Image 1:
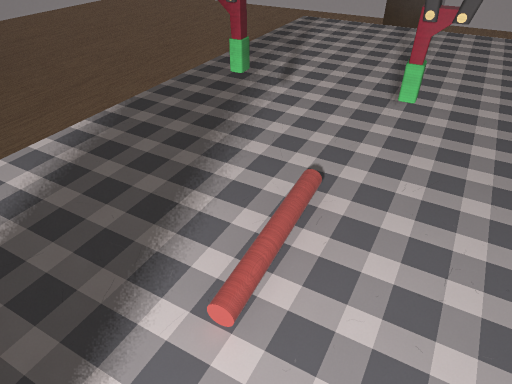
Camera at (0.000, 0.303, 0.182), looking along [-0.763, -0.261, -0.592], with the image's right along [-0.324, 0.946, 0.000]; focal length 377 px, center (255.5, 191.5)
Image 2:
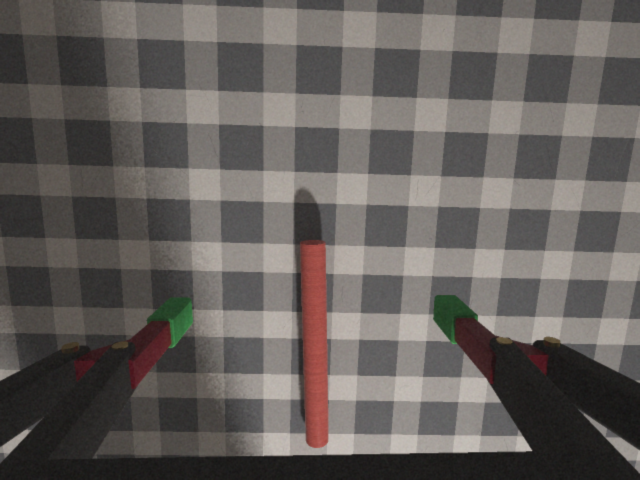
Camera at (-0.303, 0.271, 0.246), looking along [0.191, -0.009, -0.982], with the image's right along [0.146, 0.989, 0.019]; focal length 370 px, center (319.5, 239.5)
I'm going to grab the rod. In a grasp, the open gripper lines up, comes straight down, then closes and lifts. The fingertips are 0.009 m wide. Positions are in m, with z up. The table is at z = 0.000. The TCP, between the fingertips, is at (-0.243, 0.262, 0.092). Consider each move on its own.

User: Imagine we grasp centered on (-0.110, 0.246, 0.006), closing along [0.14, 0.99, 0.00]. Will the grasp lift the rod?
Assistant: Yes.

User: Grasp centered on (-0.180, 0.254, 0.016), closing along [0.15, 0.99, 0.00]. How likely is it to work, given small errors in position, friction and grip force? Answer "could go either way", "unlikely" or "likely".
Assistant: unlikely

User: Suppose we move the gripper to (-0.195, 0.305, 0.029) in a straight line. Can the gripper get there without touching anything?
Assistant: Yes

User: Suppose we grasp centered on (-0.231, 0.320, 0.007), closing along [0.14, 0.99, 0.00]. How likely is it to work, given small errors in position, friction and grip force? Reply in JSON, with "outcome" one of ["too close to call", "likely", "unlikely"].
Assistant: {"outcome": "unlikely"}

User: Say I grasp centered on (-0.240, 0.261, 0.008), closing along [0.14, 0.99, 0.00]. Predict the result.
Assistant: It's held firmly, and lifts cleanly.

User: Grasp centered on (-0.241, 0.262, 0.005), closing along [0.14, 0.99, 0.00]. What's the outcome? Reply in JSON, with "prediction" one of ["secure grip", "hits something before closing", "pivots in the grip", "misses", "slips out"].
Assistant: {"prediction": "secure grip"}

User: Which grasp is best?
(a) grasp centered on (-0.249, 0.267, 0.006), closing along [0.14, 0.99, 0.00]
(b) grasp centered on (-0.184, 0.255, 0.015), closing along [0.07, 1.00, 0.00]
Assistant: (a)

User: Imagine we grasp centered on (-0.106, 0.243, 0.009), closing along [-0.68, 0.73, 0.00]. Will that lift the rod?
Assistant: No.

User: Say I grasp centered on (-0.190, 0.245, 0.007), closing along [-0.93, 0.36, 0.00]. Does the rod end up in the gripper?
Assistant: No

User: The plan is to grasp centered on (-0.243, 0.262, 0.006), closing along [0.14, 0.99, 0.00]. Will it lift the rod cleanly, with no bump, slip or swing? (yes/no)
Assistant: yes

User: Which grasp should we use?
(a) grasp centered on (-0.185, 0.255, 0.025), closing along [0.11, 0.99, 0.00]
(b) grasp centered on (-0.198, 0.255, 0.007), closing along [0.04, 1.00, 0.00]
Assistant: (b)
